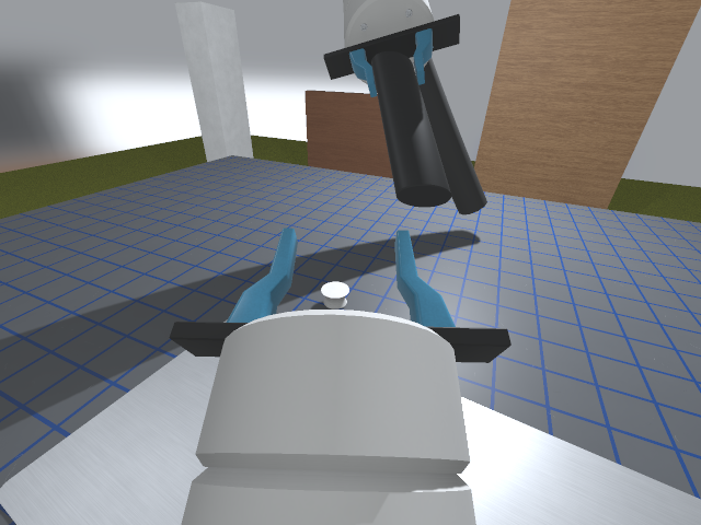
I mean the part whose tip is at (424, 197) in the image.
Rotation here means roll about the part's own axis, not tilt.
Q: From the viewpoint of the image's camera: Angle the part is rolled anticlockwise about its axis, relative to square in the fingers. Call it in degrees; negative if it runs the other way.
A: -29

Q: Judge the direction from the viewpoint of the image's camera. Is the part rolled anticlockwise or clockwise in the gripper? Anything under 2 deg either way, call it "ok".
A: Clockwise

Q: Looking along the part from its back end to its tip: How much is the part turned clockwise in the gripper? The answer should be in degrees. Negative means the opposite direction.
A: -29
